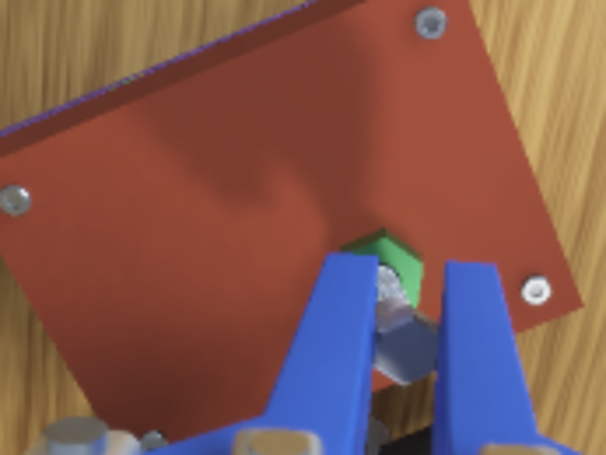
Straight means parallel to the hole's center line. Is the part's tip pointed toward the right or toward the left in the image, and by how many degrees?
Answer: Toward the left, 5.7°
